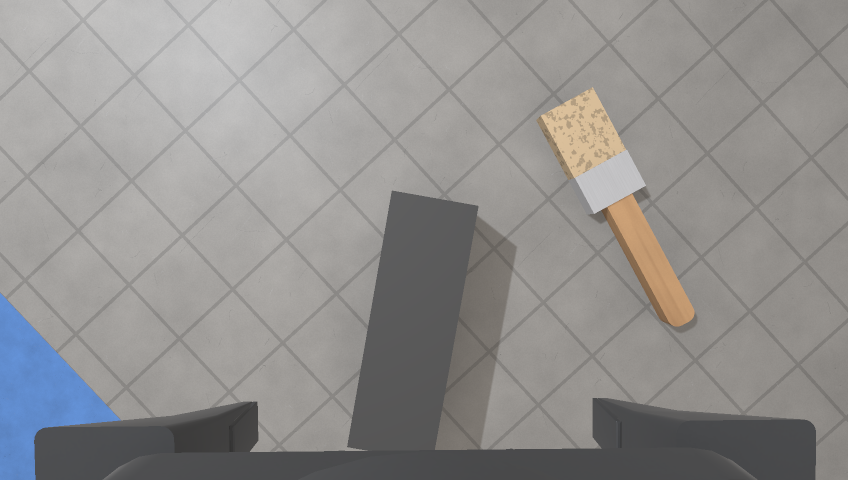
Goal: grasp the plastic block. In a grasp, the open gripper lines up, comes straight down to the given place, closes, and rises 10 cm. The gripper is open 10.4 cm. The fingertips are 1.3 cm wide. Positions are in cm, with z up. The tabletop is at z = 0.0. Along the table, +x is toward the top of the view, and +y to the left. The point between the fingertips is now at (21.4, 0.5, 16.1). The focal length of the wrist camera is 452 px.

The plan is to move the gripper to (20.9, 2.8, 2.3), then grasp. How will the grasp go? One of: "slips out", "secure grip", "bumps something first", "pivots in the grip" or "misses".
secure grip
